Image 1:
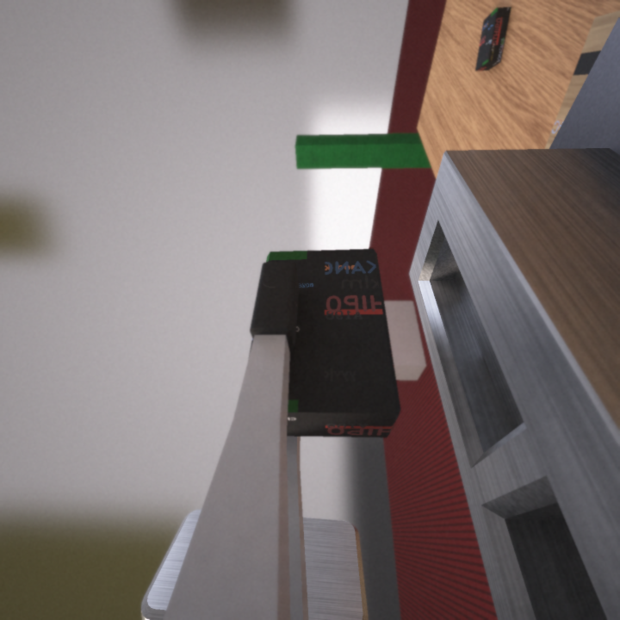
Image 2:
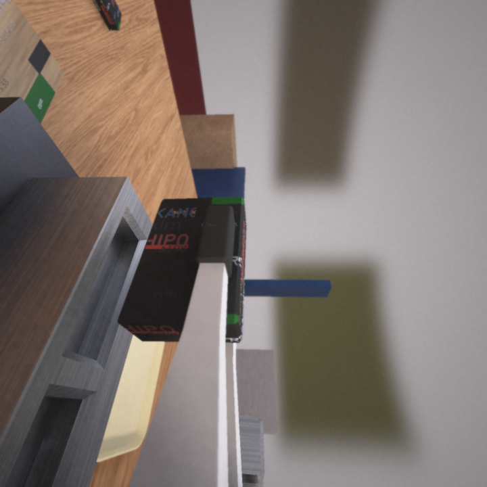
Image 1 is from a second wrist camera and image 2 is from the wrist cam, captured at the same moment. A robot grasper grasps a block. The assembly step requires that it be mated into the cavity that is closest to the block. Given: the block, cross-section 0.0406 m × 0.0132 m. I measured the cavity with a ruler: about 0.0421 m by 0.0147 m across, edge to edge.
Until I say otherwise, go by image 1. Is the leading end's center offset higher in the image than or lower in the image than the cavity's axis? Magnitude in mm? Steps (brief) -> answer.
Leading end at (383, 332), cavity at (452, 327)
Gap along the axis ≈ 12.1 mm
Pushed straight in, it lands at (439, 333)
Its miss has a component of 6.2 px toward the bottom of the picture
Scale that way ≈ 4.84 px/mm
Offset = 6.2 / 4.84 = 1.3 mm
=> Lower, 1.3 mm
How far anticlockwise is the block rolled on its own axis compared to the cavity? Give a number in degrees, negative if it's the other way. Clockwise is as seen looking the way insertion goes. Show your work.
Across its leading end, its midline runs from (374, 270) to (395, 421)
Matched to the cavity, that would run from (374, 272) to (396, 420)
So it's rolled about 3° clockwise
=> -3
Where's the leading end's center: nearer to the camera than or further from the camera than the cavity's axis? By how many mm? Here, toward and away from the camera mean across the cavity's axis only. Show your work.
Image 1: leading end at (383, 332), cavity at (452, 327)
Image 2: leading end at (150, 262), cavity at (116, 281)
Let g be the gap along the axis, d the offset away from image 1's camera, and s the offset downward in image 1
s ≈ 1.3 mm
In image 1 it looks 13.7 mm out along the axis: 0.93 g + 0.38 d = 13.7
In image 2 it looks -5.5 mm across the axis (down is positive): -0.9 d + 0.43 s = -5.5
Solving: g = 12.0 mm, d = 6.7 mm
=> Further, 6.7 mm
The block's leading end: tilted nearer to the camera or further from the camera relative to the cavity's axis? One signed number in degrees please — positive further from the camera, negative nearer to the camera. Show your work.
If it were straight, the block would be seen about 79° from end-on
It's seen about 81° from end-on
Its rear end leans 81 - 79 = 2° further from the camera, so its leading end points nearer to the camera
=> -2
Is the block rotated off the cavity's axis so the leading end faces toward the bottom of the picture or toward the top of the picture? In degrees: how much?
Up, 1°
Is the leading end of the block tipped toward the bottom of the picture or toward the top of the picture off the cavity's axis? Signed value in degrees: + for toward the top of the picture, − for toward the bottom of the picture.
1
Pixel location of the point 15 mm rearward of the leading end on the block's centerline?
(315, 333)
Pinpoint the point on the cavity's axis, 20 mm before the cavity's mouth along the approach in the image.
(349, 325)
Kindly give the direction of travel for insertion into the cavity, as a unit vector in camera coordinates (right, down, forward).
[1.00, 0.01, -0.05]
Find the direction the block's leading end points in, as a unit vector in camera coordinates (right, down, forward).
[1.00, -0.02, -0.07]
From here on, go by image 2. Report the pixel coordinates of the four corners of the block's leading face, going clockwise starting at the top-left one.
(160, 202), (171, 226), (138, 336), (117, 320)
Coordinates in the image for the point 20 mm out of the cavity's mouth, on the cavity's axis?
(180, 281)
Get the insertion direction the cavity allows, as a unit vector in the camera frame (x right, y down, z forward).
[-1.00, 0.00, 0.04]
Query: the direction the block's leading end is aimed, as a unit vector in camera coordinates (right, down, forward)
[-1.00, 0.02, 0.07]
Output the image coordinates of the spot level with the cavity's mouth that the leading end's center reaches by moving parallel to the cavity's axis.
(110, 262)
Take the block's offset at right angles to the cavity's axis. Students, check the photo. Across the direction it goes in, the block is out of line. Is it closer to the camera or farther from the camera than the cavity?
Closer
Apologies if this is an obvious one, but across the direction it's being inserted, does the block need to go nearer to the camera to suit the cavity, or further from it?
further
